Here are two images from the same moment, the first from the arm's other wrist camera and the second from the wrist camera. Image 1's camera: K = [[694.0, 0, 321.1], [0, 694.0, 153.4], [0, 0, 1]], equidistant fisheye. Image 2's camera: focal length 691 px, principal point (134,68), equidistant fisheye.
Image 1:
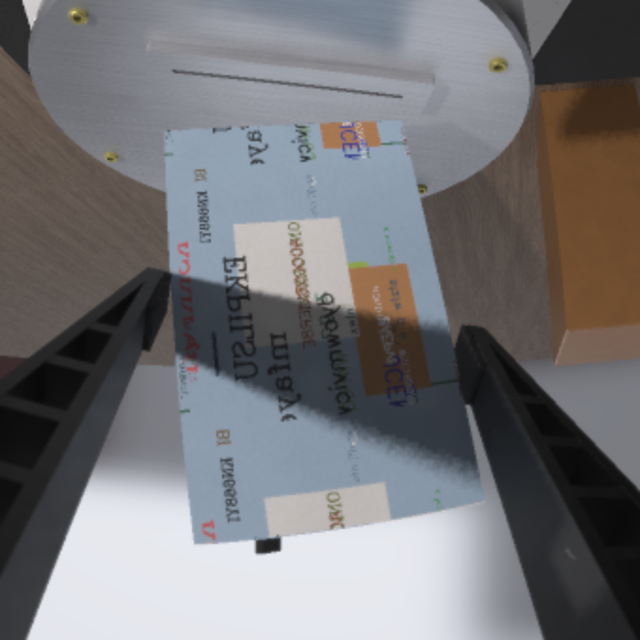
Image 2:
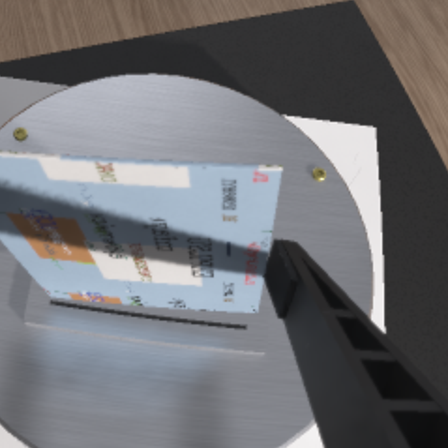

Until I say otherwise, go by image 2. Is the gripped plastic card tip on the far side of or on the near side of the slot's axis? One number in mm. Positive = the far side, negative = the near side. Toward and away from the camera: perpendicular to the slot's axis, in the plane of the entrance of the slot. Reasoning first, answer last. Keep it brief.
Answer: Image 2: tip at (152,305), slot at (148,316)
Image 1: tip at (285,125), slot at (288,83)
Let g be the gap along the axis, d the offset away from image 2's camera, and s the offset to the right in image 2
s ≈ 0.0 mm
In image 2 it looks 3.1 mm out along the axis: 0.28 g + 0.96 d = 3.1
In image 1 it looks 9.3 mm out along the axis: 0.83 g + 0.55 d - 0.12 s = 9.3
Solving: g = 11.2 mm, d = 0.0 mm
Answer: 0.0
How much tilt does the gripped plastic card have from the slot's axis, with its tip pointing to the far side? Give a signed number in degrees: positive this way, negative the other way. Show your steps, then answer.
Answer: Tip at (152,305)
50 mm back along its center line: (126,241)
If it were straight, that would be at (174,232)
The difference has a component of 20.6 px to the near side
At about 4.79 px/mm, that's 20.6 / 4.79 = 4.3 mm
Its rear end leans asin(4.3 / 50) = 5° that way, so its tip points to the far side
Answer: +5
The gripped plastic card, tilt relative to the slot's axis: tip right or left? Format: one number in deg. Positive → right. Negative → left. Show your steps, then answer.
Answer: Tip at (152,305)
50 mm back along its center line: (126,241)
If it were straight, that would be at (174,232)
The difference has a component of 42.7 px left
At about 5.22 px/mm, that's 42.7 / 5.22 = 8.2 mm
Its rear end leans asin(8.2 / 50) = 9° that way, so its tip points right
Answer: +9
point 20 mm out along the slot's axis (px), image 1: (282,159)
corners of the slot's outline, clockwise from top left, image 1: (177,70), (398,95), (397,98), (177,73)
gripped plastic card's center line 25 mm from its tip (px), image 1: (299,226)
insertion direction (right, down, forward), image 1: [0.04, -0.88, 0.48]
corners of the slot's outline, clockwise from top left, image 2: (54,300), (243,325), (242,329), (53,304)
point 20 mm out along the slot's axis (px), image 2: (155,295)
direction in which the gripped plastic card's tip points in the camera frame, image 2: [0.12, 0.55, 0.82]
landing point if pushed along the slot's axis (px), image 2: (148,316)
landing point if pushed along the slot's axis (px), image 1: (288,83)
